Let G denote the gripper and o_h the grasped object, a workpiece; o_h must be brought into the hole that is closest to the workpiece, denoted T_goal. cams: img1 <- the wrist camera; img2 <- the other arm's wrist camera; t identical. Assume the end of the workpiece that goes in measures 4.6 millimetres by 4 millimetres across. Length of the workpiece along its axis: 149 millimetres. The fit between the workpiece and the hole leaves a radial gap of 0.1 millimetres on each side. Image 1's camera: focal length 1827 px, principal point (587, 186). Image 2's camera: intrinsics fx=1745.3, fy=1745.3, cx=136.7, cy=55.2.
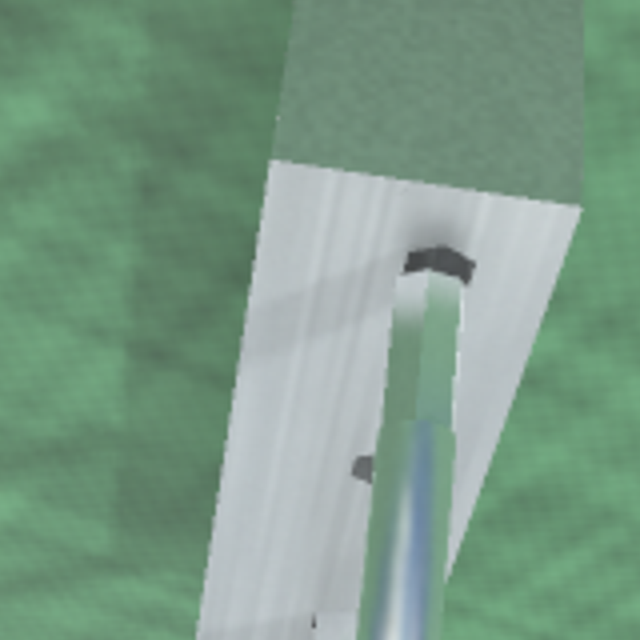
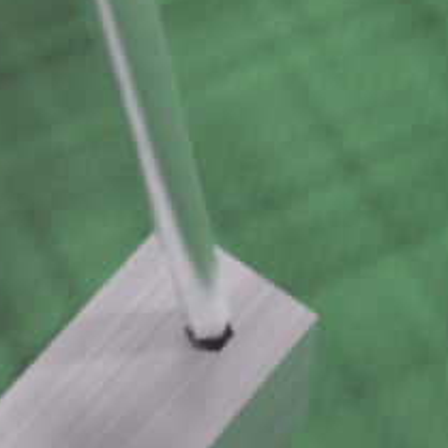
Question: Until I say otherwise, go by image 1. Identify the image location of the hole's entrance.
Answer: (439, 269)
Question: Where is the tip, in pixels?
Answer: (430, 283)
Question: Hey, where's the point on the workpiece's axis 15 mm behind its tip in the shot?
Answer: (409, 517)
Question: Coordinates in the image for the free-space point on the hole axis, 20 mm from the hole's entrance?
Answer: (418, 558)
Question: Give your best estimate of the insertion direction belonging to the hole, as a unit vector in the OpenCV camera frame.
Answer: [0.00, -0.76, 0.65]
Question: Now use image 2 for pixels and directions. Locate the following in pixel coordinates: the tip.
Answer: (207, 318)
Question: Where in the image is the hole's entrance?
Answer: (209, 331)
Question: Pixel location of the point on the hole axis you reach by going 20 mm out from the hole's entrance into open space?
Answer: (210, 224)
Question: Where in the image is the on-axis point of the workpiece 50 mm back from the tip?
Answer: (141, 79)
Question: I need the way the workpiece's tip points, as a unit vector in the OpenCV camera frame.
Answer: [0.13, 0.47, 0.87]
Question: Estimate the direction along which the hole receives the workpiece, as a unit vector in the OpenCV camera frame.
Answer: [0.03, 0.59, 0.81]
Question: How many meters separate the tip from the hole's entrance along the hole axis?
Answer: 0.0014 m
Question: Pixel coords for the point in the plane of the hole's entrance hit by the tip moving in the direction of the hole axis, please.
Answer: (207, 325)
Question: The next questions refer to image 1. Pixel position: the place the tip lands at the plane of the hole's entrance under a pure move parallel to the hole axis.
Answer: (431, 265)
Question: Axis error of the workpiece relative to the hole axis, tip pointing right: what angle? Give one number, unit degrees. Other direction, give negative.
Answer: +0.8
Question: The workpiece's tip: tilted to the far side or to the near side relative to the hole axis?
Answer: Near side
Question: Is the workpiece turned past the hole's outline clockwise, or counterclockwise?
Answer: counterclockwise
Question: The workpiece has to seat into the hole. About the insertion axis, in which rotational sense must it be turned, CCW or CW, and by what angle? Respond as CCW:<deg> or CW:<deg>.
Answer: CW:11.1
